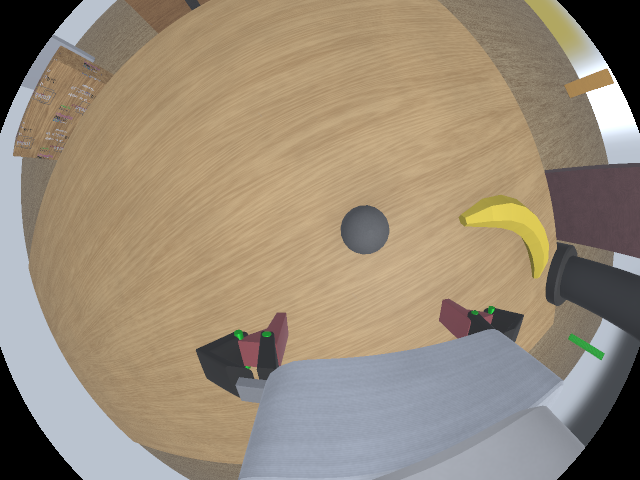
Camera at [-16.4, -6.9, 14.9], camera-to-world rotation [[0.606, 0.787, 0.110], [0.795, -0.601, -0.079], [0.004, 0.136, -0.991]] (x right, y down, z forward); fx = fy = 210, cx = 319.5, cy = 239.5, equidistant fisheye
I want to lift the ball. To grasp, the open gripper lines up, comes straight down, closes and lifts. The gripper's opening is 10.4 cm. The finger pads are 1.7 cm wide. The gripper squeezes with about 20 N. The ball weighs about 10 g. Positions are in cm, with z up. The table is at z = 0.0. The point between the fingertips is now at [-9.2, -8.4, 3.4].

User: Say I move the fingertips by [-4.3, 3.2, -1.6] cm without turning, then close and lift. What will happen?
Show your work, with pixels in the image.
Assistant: Open fingertips: [286, 235] and [437, 230]
Their height above the table: 1.8 cm
Way in: clear.
The fingers overlap it by 1.4 cm from their tips.
Width at the pads: 3.0 cm
Once gripped, the pads press on it about 10° from head-on.
Weight: about 10 g
Center of mass: [364, 229], 0.2 cm horizontally from the middle of where it's gripped
The pads can hold that.
Answer: It's held firmly, and lifts cleanly.

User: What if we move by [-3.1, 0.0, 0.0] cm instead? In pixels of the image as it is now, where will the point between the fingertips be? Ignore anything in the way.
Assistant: [341, 285]
